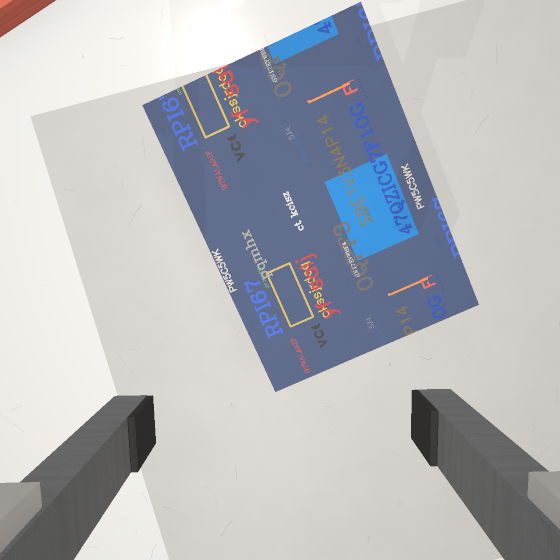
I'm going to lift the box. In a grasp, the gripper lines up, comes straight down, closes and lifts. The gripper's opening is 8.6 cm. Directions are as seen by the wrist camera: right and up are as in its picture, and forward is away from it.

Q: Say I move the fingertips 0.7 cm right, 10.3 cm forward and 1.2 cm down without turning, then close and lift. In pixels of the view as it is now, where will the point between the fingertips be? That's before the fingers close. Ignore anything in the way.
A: [292, 369]

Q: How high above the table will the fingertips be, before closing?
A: 4.8 cm

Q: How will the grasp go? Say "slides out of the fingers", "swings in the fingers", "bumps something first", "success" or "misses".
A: slides out of the fingers

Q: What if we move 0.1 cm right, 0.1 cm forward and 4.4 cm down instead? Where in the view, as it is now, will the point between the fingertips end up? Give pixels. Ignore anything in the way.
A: [285, 544]

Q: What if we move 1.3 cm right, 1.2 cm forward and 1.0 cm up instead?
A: [317, 377]
